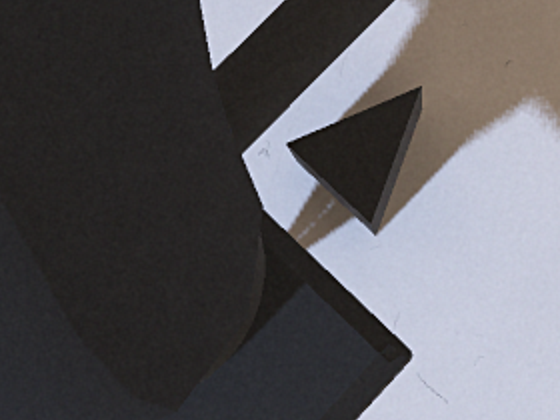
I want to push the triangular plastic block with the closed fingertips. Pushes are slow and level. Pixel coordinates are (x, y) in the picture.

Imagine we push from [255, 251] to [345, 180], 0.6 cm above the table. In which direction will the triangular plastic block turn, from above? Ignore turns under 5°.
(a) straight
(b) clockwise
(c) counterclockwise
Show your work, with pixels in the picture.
In the picture, it goes mostly right.
The center of mass is at [362, 159]. Projected to the push's height, it's at [364, 164].
The push's line passes through the center of mass.
Pushing right, through the center of mass, slides it with almost no turn.
Answer: a
